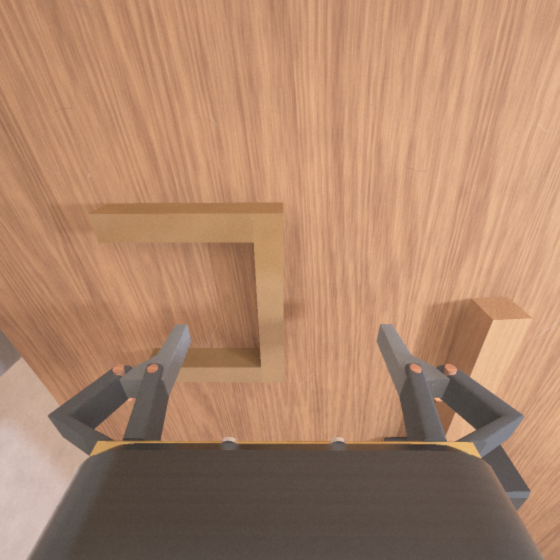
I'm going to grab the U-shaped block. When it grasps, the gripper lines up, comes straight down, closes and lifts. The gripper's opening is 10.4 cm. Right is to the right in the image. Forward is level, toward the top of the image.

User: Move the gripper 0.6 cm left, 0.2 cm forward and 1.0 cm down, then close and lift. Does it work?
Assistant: No.

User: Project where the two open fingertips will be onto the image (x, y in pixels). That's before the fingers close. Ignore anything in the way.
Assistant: (183, 319) and (363, 319)

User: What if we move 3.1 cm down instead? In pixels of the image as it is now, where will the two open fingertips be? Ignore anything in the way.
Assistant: (202, 301) and (364, 300)

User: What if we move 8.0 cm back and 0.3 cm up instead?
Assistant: (207, 423) and (358, 424)
